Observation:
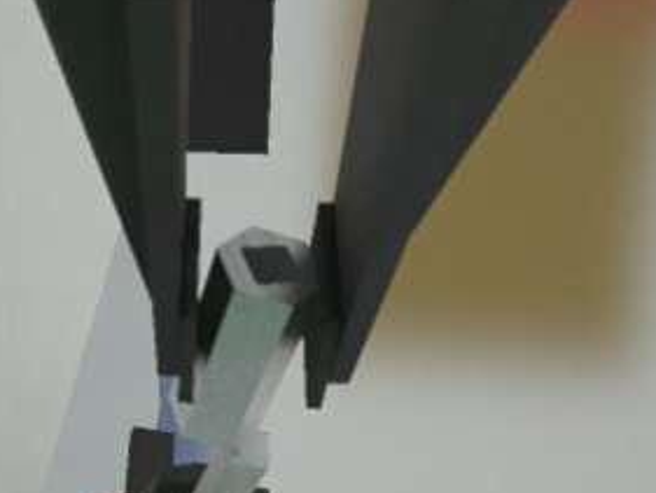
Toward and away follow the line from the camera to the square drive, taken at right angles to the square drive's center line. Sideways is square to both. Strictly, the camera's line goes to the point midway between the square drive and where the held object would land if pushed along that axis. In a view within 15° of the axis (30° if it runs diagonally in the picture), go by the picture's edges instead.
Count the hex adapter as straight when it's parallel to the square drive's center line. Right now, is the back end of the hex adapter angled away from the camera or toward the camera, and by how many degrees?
Away from the camera, 4 degrees
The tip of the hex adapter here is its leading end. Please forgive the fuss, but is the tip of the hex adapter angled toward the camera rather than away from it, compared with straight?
Yes
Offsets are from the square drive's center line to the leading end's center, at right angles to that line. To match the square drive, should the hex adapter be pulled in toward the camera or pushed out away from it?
Pulled in
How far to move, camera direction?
0.7 mm toward the camera.
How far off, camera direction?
0.7 mm too far from the camera.
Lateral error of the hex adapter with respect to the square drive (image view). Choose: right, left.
Left
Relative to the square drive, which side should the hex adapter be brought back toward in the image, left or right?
Right
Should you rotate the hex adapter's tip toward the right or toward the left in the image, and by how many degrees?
Toward the left, 4°
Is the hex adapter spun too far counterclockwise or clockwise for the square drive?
Counterclockwise
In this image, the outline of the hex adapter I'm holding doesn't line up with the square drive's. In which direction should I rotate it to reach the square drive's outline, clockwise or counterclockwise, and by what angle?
Clockwise, 18°.
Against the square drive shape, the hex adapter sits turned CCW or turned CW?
CCW
